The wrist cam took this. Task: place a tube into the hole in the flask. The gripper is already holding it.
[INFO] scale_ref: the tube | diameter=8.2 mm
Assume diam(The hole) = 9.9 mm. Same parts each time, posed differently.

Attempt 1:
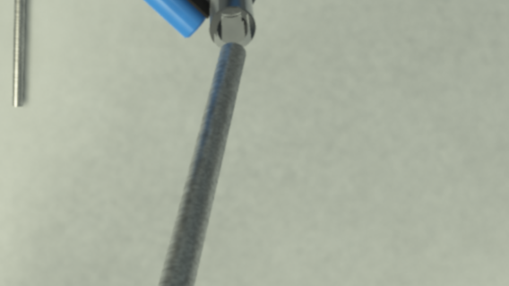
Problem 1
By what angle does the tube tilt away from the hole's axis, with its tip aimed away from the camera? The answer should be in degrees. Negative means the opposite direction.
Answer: -16

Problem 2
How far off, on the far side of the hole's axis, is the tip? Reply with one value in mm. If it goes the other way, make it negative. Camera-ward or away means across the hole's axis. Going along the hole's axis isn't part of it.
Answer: 4.3

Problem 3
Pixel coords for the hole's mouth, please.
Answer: (232, 29)

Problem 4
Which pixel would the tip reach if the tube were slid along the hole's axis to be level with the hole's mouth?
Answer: (232, 42)

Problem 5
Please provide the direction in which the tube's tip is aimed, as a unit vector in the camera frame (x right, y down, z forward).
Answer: [0.22, -0.79, 0.56]

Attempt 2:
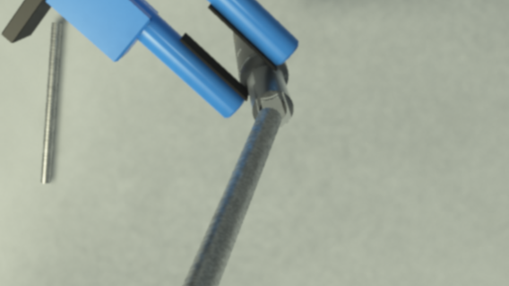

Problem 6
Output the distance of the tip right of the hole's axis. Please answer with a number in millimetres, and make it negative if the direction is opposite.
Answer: -1.8

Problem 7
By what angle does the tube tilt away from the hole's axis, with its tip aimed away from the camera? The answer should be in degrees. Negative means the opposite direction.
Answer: -7

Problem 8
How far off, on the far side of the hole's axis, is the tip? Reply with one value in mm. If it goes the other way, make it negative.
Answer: -2.8

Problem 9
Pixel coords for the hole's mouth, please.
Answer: (273, 110)

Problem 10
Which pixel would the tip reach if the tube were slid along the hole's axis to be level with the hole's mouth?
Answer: (266, 104)

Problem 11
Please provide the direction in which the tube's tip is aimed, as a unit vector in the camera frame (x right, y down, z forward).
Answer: [0.35, -0.62, 0.70]

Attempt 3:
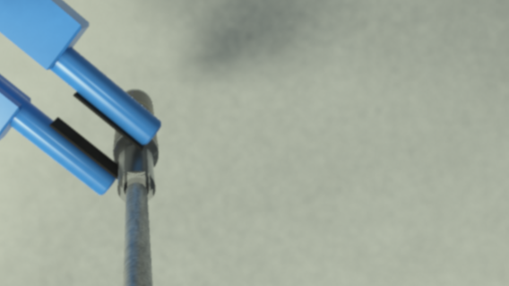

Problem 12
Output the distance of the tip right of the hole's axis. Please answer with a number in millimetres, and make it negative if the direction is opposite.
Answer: 0.0

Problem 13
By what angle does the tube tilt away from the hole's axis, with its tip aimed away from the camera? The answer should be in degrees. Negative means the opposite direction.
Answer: 0

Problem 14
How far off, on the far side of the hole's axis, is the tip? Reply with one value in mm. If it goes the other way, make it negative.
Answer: 0.1

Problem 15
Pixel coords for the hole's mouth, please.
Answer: (136, 189)

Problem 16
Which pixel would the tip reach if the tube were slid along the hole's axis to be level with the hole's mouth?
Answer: (136, 189)

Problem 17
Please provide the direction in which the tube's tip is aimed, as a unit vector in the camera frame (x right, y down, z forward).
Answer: [-0.06, -0.39, 0.92]

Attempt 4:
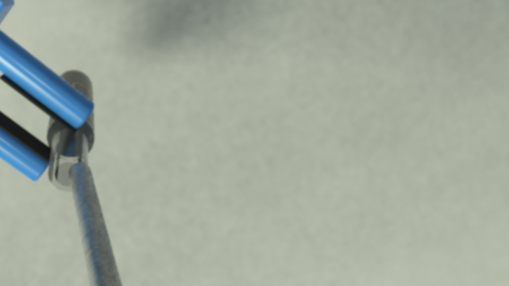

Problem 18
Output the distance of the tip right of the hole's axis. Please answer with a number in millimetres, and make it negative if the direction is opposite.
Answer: 4.2

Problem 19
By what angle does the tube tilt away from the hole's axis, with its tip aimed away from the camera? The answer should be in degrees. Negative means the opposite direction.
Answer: -2

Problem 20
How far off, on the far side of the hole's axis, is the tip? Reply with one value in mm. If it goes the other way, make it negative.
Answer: -2.1

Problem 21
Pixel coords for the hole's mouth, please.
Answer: (68, 174)

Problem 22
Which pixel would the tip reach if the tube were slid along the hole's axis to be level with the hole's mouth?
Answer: (79, 169)

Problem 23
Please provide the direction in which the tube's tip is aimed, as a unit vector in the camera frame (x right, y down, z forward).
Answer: [-0.24, -0.46, 0.86]

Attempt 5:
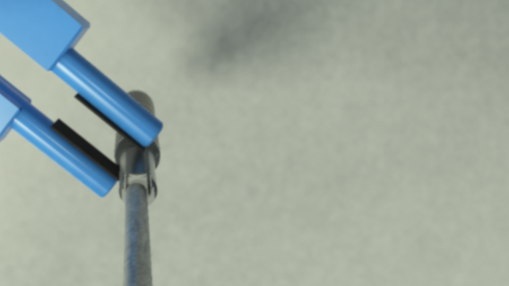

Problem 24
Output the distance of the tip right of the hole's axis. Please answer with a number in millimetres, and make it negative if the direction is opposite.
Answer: -0.7

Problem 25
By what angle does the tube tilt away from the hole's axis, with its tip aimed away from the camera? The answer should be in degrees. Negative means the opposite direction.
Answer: 0

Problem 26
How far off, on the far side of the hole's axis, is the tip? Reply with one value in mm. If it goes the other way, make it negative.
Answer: 0.2

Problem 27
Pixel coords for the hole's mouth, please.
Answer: (138, 191)

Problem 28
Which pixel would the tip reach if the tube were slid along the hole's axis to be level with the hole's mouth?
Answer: (136, 191)

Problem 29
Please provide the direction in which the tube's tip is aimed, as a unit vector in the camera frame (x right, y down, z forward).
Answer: [-0.06, -0.39, 0.92]

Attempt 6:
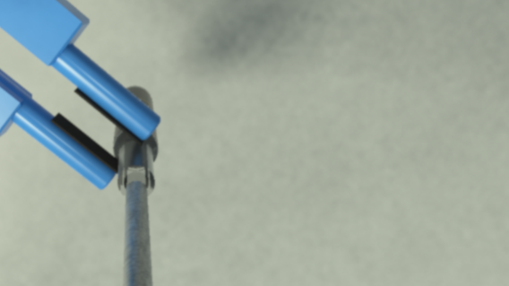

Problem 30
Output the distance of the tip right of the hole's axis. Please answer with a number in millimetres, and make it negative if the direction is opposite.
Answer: 0.0

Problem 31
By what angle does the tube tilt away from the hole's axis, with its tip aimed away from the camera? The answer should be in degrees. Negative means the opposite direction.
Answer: 0

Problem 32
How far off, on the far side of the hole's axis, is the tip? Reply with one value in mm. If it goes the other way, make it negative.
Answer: 0.0

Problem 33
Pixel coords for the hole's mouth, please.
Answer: (136, 183)

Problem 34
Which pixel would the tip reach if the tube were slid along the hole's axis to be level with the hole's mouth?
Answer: (136, 183)

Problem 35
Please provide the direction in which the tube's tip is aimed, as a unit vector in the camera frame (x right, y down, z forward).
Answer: [-0.06, -0.39, 0.92]
